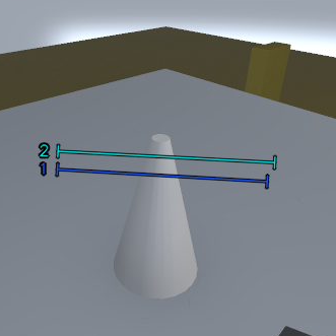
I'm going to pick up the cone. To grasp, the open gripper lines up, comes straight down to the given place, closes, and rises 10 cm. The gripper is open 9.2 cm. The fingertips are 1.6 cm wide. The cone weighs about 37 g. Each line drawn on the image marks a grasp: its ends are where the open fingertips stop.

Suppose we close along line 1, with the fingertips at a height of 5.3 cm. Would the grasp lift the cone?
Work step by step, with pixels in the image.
Open fingertips: (57, 169) and (267, 181)
Way in: clear.
The fingers overlap it by 1.9 cm from their tips.
Width at the pads: 1.6 cm
Once gripped, the pads press on it about 15° from head-on.
Weight: about 37 g
Center of mass: (156, 232), 0.0 cm horizontally from the middle of where it's gripped
The pads can hold that.
Answer: Yes
